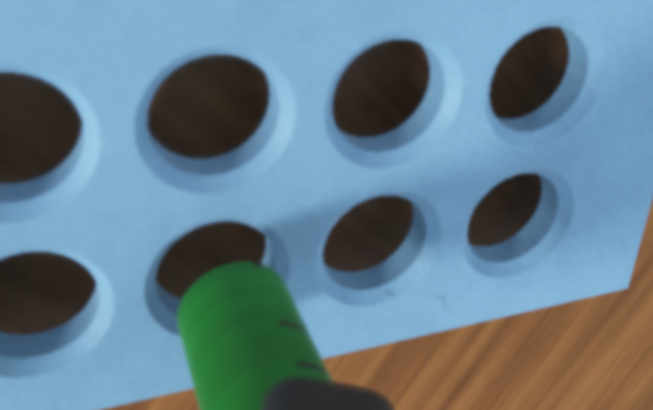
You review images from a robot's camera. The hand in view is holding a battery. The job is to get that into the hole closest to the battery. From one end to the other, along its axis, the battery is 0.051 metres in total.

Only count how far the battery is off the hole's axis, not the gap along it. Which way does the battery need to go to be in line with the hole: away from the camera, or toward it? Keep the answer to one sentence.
It needs to go toward the camera.
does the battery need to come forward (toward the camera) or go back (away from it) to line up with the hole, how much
forward, 1 mm
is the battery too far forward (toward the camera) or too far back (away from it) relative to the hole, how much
too far back, 1 mm
